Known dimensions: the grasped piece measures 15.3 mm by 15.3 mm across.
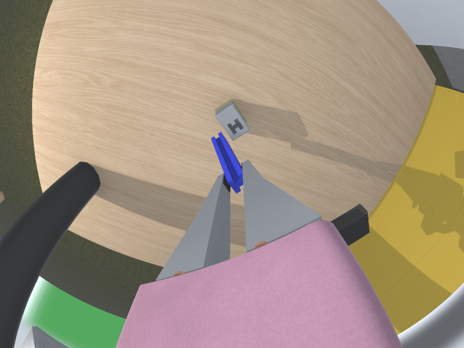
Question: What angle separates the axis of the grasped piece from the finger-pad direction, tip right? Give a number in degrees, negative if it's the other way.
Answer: -7
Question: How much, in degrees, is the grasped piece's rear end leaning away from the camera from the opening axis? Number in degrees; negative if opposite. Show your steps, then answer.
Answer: If it were straight, the grasped piece would be seen about 18° from end-on
It's seen about 25° from end-on
Its rear end leans 25 - 18 = 7° away from the camera, so its tip points toward the camera
Answer: 7
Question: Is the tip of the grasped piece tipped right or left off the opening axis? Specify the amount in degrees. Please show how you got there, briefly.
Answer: Tip at (219, 139)
50 mm back along its center line: (227, 158)
If it were straight, that would be at (218, 154)
The difference has a component of 8.9 px right
At about 0.97 px/mm, that's 8.9 / 0.97 = 9.2 mm
Its rear end leans asin(9.2 / 50) = 11° that way, so its tip points left
Answer: Left, 11°
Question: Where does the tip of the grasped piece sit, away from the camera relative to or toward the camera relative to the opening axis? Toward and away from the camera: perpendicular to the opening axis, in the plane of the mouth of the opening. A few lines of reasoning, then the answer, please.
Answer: Tip at (219, 139), opening at (235, 126)
Gap along the axis ≈ 7.1 mm
Pushed straight in, it lands at (219, 137)
Its miss has a component of 9.6 px away from the camera
Scale that way ≈ 0.74 px/mm
Offset = 9.6 / 0.74 = 13.0 mm
Answer: Away
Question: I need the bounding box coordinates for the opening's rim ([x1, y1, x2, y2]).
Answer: [227, 118, 243, 134]
